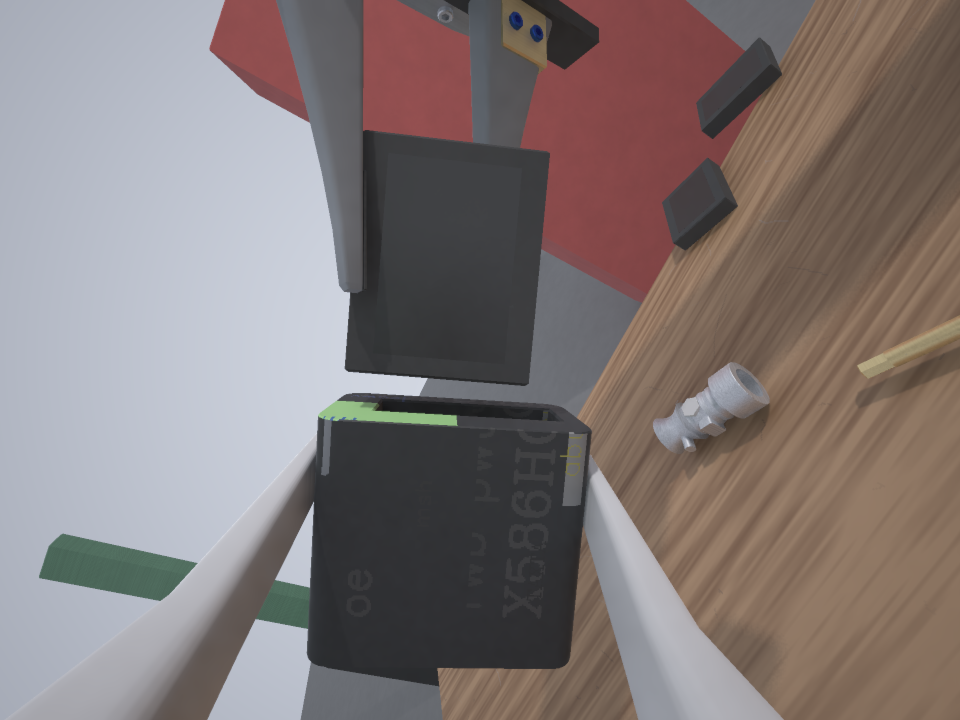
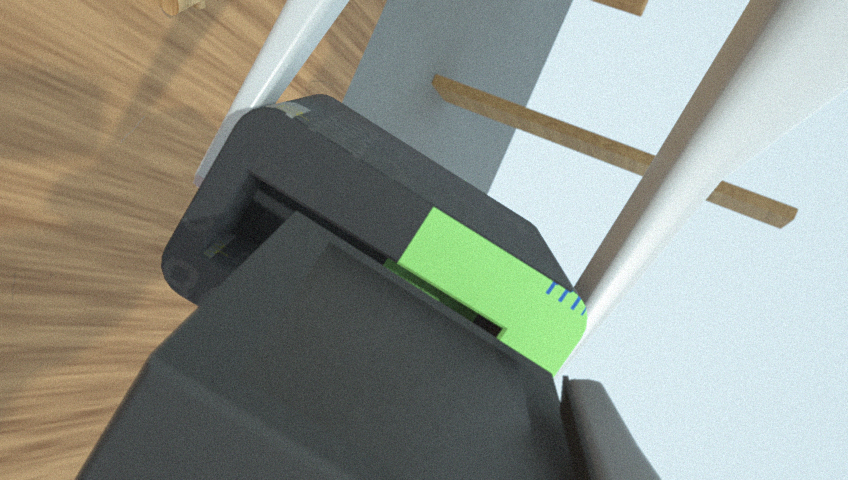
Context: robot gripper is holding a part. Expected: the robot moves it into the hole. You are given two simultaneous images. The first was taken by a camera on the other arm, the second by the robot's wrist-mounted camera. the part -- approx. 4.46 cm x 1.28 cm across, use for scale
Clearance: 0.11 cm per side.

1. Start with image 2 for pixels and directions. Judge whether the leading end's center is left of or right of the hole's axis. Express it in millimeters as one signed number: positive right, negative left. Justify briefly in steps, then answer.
Leading end at (403, 326), hole at (353, 292)
Gap along the axis ≈ 8.5 mm
Pushed straight in, it lands at (405, 309)
Its miss has a component of 54.3 px right
Scale that way ≈ 6.3 px/mm
Offset = 54.3 / 6.3 = 8.6 mm
Answer: +8.6

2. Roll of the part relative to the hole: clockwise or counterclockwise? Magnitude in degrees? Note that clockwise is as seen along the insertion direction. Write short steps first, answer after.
Across its leading end, its midline runs from (279, 248) to (523, 401)
Matched to the hole, that would run from (278, 249) to (524, 400)
So it's rolled about 1° clockwise
Answer: Clockwise, 1 degree

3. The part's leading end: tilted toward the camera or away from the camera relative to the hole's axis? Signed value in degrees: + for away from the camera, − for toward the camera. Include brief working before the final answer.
If it were straight, the part would be seen about 19° from end-on
It's seen about 20° from end-on
Its tail end leans 20 - 19 = 1° away from the camera, so its leading end points toward the camera
Answer: -1

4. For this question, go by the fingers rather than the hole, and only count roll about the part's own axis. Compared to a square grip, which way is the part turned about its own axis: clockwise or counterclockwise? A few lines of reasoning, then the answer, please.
Across its leading end, its midline runs from (279, 248) to (523, 401)
Square in the fingers, that would run from (259, 321) to (548, 331)
So it's rolled about 32° clockwise
Answer: Clockwise

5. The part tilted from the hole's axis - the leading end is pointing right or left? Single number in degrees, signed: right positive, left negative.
+1

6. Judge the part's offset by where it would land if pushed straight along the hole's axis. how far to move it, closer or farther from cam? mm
closer, 0.8 mm

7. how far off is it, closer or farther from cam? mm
farther, 0.8 mm

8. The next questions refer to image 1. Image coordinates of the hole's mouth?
(468, 409)

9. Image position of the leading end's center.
(438, 376)

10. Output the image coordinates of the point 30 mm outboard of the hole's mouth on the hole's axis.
(476, 295)

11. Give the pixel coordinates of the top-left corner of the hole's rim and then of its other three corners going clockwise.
(383, 398), (548, 408), (562, 421), (373, 410)

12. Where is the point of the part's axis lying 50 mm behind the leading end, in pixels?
(455, 179)

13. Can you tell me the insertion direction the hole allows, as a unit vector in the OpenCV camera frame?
[-0.07, 0.99, 0.08]

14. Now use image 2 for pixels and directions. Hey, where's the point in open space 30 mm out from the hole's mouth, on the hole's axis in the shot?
(328, 360)

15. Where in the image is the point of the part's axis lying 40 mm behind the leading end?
(375, 460)

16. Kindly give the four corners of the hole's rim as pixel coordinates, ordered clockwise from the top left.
(248, 173), (503, 329), (452, 403), (201, 254)

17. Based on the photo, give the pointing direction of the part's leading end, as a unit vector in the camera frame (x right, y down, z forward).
[0.05, -0.23, 0.97]

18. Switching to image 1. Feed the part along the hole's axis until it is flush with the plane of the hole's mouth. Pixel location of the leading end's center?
(436, 409)
